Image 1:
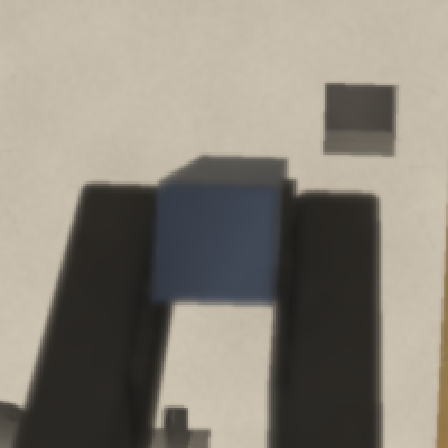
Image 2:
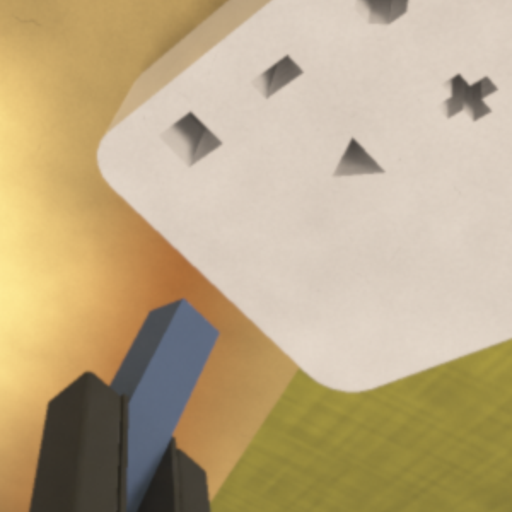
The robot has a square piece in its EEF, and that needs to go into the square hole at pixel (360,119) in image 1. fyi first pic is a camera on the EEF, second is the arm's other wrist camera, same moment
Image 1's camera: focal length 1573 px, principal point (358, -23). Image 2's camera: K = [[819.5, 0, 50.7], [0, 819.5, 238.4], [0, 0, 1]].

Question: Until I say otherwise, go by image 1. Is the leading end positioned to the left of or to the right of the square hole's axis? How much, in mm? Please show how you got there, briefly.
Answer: Leading end at (243, 199), square hole at (360, 119)
Gap along the axis ≈ 41.0 mm
Pushed straight in, it lands at (262, 114)
Its miss has a component of 97.5 px left
Scale that way ≈ 7.74 px/mm
Offset = 97.5 / 7.74 = 12.6 mm
Final answer: Left, 12.6 mm

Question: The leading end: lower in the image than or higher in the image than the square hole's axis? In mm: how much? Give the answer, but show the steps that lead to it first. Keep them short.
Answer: Leading end at (243, 199), square hole at (360, 119)
Gap along the axis ≈ 41.0 mm
Pushed straight in, it lands at (262, 114)
Its miss has a component of 5.6 px toward the top of the picture
Scale that way ≈ 7.59 px/mm
Offset = 5.6 / 7.59 = 0.7 mm
Final answer: Higher, 0.7 mm

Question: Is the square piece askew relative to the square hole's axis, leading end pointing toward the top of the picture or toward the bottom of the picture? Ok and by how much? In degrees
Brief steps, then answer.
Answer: Leading end at (243, 199)
30 mm back along its center line: (227, 225)
If it were straight, that would be at (221, 294)
The difference has a component of 67.5 px toward the top of the picture
At about 11.49 px/mm, that's 67.5 / 11.49 = 5.9 mm
Its back end leans asin(5.9 / 30) = 11° that way, so its leading end points toward the bottom of the picture
Final answer: Down, 11°
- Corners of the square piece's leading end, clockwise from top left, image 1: (202, 154), (288, 157), (284, 244), (198, 241)
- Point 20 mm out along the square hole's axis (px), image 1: (362, 157)
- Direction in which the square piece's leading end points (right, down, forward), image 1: [-0.03, 0.07, 1.00]
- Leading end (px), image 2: (185, 320)
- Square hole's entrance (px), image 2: (190, 139)
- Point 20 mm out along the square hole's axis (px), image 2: (165, 197)
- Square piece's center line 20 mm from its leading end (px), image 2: (136, 415)
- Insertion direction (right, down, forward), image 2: [0.35, -0.61, 0.71]
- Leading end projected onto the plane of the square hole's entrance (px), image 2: (231, 182)
